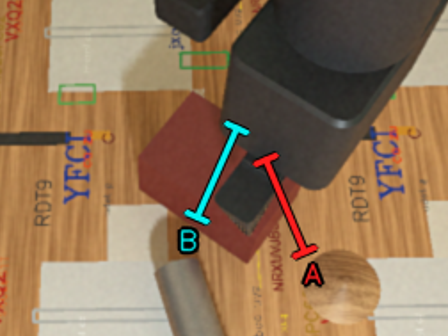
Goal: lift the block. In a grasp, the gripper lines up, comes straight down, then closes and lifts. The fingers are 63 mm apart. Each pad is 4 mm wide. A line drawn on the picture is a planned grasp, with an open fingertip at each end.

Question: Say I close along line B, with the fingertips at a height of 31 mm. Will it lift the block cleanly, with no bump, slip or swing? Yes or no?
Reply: Yes
